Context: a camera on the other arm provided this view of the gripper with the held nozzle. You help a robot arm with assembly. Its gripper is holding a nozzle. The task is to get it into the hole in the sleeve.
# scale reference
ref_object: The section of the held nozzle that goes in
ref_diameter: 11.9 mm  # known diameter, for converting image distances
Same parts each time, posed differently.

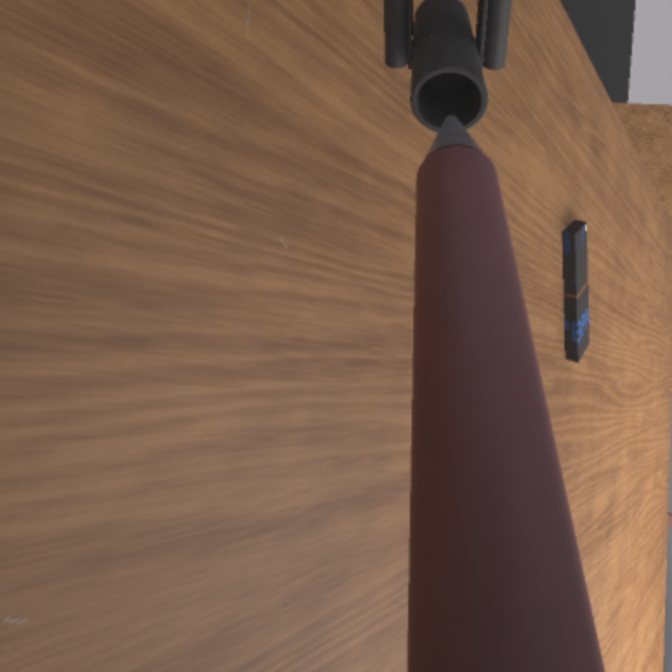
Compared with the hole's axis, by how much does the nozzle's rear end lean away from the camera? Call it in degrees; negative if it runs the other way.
0
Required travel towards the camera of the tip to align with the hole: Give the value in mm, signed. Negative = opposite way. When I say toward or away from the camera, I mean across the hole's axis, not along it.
0.0
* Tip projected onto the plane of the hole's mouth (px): [449, 101]
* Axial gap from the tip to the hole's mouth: 7.2 mm

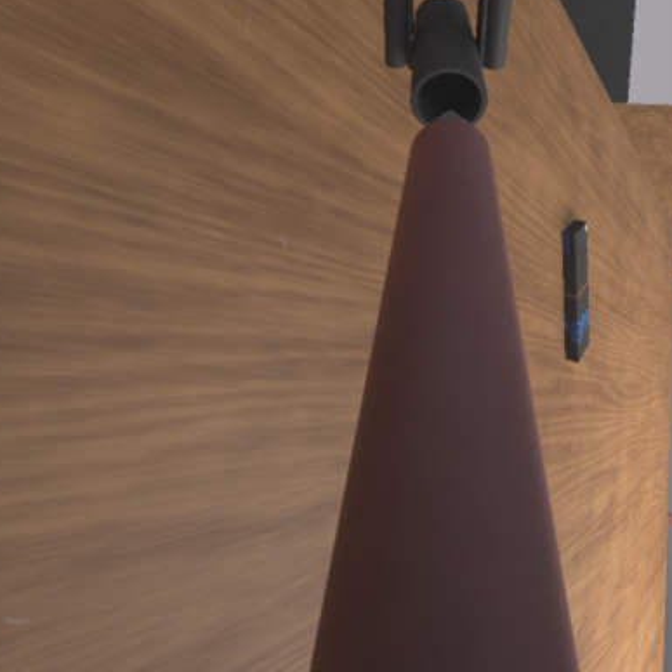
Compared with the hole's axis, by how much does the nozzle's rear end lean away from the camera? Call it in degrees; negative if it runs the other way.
-11
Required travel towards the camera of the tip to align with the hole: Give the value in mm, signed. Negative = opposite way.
0.0
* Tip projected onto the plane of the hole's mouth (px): [449, 101]
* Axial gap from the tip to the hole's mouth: 5.7 mm

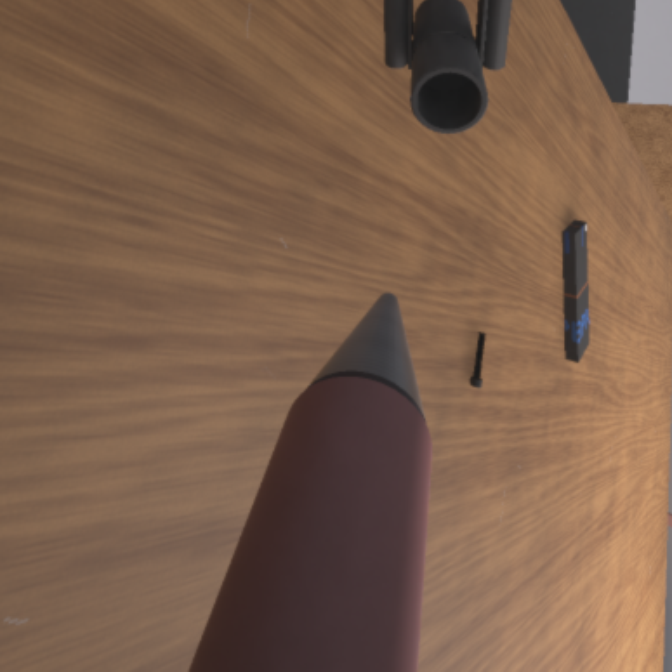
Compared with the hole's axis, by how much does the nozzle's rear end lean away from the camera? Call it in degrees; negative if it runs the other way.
-13
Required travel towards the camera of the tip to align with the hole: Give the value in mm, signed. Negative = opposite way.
0.9
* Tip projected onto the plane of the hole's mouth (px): [402, 106]
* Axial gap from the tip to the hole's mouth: 46.1 mm

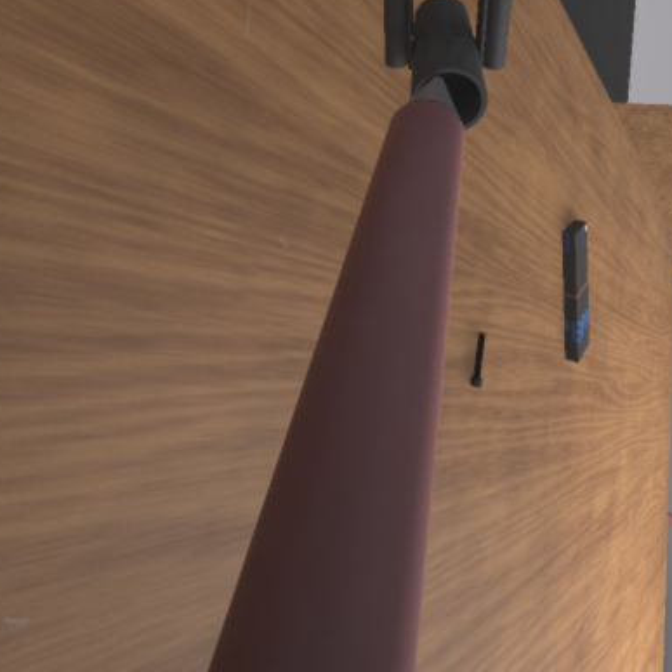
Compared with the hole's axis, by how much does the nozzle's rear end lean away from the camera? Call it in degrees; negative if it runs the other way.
2
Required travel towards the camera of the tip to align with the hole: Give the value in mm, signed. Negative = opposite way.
-4.8
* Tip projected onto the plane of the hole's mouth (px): [437, 80]
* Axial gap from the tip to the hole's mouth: 0.3 mm

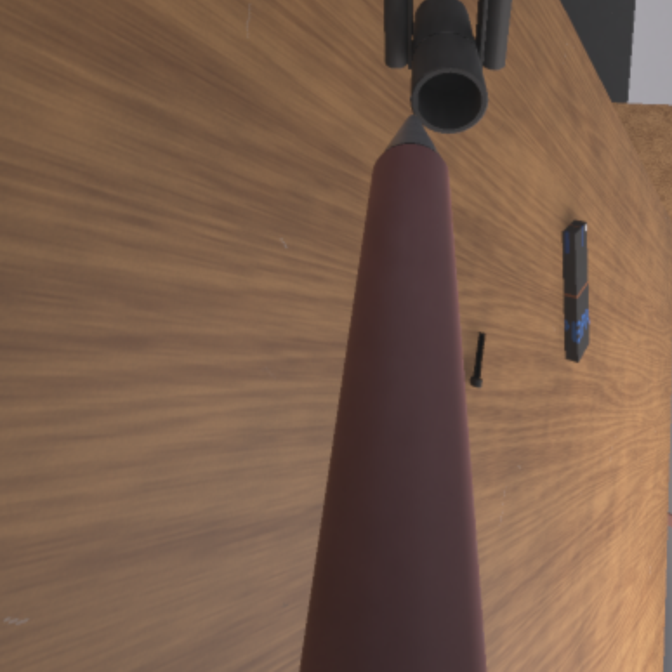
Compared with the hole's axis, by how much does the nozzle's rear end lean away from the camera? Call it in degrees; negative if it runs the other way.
0
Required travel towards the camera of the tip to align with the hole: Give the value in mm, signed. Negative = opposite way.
2.0
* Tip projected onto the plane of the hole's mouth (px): [412, 111]
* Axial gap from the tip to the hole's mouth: 3.4 mm

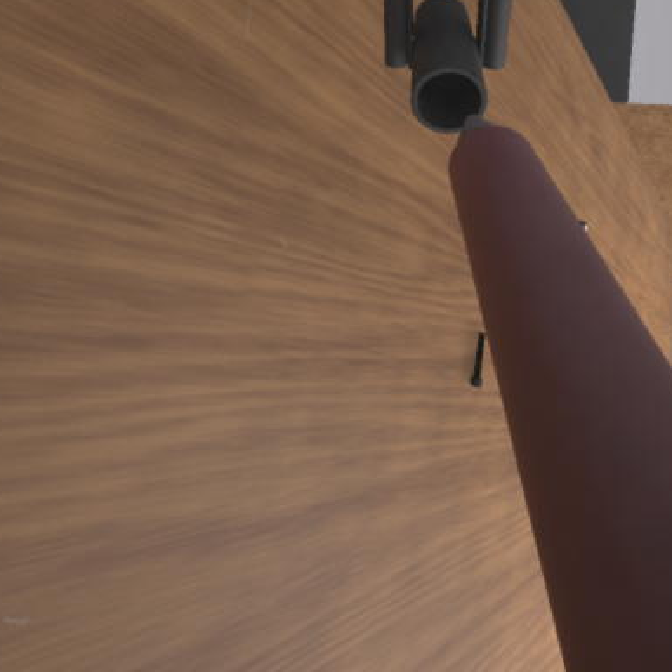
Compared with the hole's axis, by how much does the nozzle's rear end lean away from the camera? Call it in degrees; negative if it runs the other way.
-9
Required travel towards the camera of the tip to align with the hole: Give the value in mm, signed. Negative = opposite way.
-2.3
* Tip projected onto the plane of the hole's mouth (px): [467, 89]
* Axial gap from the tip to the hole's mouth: 11.6 mm

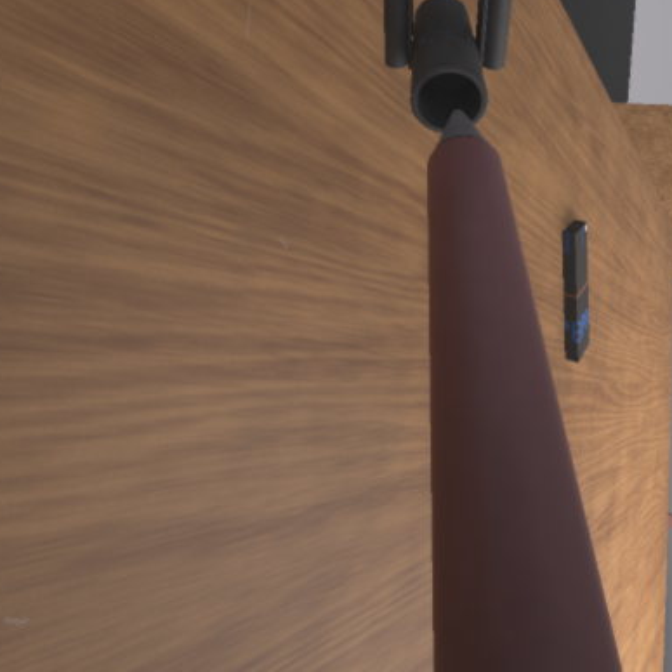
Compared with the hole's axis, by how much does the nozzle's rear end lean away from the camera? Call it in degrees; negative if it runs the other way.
0
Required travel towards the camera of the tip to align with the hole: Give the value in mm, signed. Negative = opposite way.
2.7
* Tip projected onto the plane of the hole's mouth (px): [457, 112]
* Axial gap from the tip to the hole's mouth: 0.8 mm
